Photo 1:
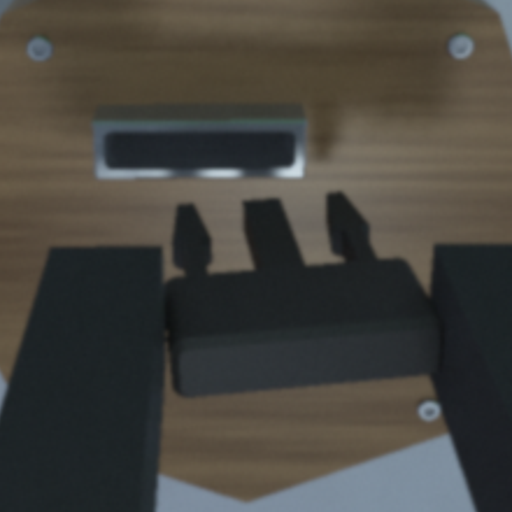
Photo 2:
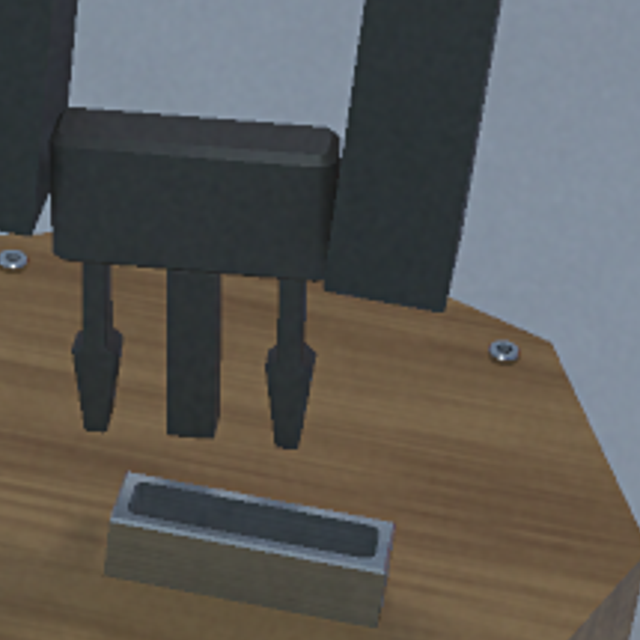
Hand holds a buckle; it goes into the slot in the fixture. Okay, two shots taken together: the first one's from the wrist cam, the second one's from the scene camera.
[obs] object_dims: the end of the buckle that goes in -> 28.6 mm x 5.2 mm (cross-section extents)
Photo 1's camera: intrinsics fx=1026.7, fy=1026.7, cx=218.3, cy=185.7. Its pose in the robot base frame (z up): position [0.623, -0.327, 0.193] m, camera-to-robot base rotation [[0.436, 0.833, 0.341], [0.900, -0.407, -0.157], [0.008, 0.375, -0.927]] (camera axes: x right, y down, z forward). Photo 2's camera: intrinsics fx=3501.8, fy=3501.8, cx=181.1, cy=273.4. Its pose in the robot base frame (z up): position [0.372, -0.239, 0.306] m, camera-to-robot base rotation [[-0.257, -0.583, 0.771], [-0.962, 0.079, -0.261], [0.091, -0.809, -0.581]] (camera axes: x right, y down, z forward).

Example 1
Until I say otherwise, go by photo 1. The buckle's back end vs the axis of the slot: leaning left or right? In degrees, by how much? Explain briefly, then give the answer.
Leading end at (261, 213)
30 mm back along its center line: (294, 313)
If it were straight, that would be at (272, 308)
The difference has a component of 22.3 px right
At about 7.93 px/mm, that's 22.3 / 7.93 = 2.8 mm
Its back end leans asin(2.8 / 30) = 5° that way, so its leading end points left
Answer: right, 5°
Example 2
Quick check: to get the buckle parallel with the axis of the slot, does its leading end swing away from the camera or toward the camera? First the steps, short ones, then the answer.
If it were straight, the buckle would be seen about 24° from end-on
It's seen about 26° from end-on
Its back end leans 26 - 24 = 2° away from the camera, so its leading end points toward the camera
Answer: away
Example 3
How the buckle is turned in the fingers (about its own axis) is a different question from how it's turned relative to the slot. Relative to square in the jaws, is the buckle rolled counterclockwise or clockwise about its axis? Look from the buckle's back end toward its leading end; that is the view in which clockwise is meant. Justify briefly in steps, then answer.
Across its leading end, its midline runs from (177, 219) to (343, 206)
Square in the fingers, that would run from (176, 216) to (343, 209)
So it's rolled about 2° counterclockwise
Answer: counterclockwise
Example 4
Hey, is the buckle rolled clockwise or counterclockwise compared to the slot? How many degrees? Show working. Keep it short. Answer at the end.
Across its leading end, its midline runs from (177, 219) to (343, 206)
Matched to the slot, that would run from (176, 216) to (343, 209)
So it's rolled about 2° counterclockwise
Answer: counterclockwise, 2°
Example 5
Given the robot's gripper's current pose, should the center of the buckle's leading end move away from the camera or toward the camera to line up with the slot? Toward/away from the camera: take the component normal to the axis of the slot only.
toward
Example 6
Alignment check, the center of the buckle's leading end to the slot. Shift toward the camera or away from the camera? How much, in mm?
toward, 8.6 mm
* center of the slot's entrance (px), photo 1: (199, 150)
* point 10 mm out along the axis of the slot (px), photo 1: (199, 174)
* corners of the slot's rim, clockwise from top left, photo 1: (102, 132), (296, 130), (295, 169), (104, 170)
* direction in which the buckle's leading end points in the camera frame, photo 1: [-0.10, -0.40, 0.91]
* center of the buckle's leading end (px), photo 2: (193, 427)
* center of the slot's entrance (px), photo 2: (253, 520)
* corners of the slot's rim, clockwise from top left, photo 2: (136, 480), (381, 527), (374, 560), (125, 512)
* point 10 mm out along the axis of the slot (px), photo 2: (262, 453)
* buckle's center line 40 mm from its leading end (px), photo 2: (195, 139)
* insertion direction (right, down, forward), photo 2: [-0.09, 0.81, 0.58]
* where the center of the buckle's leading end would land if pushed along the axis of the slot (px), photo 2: (189, 463)
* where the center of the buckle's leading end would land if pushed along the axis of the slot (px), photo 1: (259, 199)
